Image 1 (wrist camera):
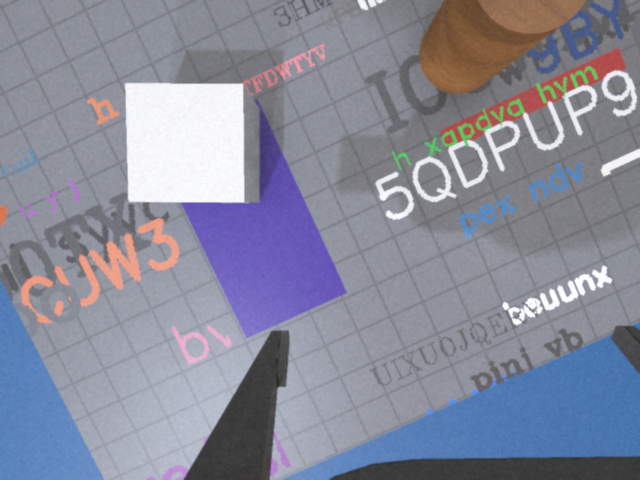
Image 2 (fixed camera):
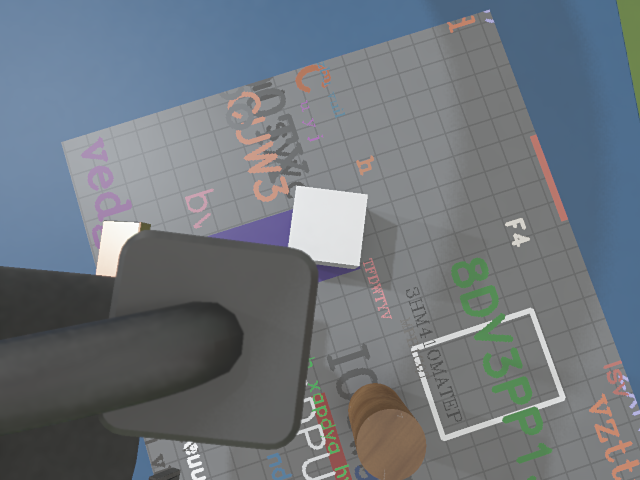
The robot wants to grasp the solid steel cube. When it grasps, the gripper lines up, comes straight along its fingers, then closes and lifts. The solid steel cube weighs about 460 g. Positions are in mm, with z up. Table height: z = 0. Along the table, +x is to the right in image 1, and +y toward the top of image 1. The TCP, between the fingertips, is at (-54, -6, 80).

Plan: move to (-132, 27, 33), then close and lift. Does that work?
No.
